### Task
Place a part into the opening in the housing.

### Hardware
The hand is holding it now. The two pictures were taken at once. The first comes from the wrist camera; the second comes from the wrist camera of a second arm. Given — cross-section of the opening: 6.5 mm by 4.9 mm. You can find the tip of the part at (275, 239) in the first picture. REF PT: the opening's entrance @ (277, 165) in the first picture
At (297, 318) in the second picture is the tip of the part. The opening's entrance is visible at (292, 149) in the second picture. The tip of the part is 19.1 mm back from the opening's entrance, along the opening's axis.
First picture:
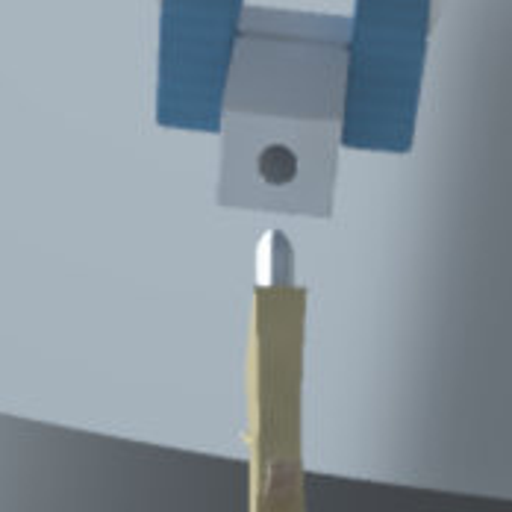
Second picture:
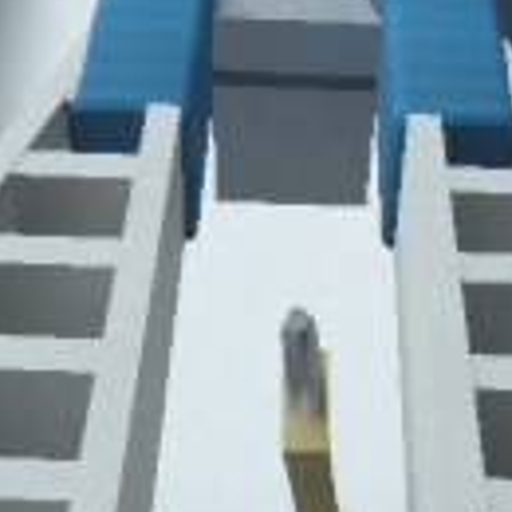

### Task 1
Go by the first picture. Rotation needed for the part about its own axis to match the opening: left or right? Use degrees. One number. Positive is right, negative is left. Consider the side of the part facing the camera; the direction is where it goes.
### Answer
-1
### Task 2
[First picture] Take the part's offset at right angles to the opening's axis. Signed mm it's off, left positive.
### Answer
-1.0 mm
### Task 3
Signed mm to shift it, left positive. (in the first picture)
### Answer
1.0 mm
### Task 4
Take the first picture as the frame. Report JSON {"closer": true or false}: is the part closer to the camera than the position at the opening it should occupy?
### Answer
{"closer": true}
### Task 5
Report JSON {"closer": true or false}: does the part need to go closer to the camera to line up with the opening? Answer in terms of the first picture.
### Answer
{"closer": false}
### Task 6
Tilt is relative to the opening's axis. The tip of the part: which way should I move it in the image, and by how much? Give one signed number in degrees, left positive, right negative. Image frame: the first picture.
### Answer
-5°
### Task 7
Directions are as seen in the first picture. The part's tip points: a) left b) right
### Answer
a
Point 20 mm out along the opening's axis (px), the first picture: (260, 278)
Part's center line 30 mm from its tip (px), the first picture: (275, 450)
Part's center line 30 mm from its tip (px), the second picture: (313, 481)
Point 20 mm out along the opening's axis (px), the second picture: (287, 284)
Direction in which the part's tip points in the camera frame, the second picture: [-0.08, -0.80, -0.60]
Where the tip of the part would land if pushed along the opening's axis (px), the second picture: (303, 187)
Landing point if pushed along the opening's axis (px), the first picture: (290, 133)
